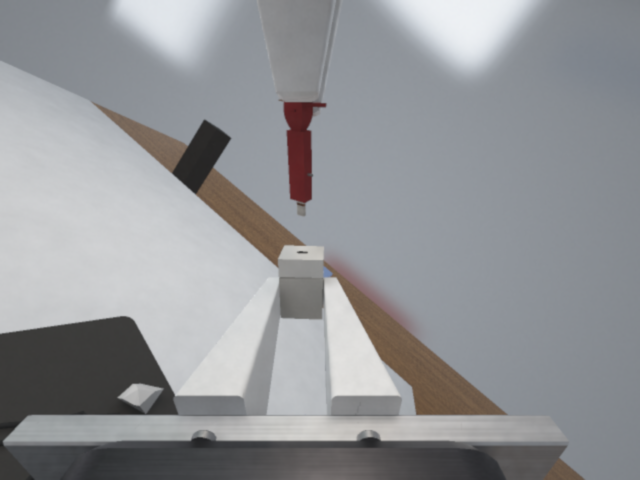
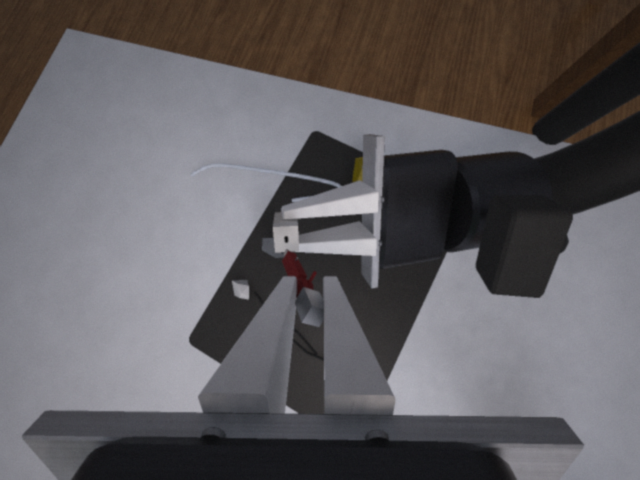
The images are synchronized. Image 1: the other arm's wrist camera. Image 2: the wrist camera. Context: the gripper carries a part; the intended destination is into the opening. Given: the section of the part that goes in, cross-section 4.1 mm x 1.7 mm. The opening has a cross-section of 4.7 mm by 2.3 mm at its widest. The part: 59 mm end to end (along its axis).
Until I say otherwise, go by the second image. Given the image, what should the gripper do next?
Tilt the part's back end 12° left, pivoting on its leading end. Roll it 32° counterclockwise, as seen from its back end. Then guide it straight in.
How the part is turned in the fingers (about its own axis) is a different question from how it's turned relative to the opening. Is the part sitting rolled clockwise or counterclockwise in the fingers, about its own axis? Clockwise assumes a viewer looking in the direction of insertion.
Clockwise
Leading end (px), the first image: (301, 215)
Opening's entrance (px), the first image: (302, 252)
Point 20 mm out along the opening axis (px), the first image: (301, 207)
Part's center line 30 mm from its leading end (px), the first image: (299, 139)
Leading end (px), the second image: (286, 251)
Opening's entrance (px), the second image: (286, 239)
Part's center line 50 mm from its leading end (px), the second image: (309, 302)
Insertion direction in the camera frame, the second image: [-0.09, -0.42, 0.90]
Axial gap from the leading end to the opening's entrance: 17 mm
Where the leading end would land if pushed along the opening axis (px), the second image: (286, 239)
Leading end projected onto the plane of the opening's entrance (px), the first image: (301, 252)
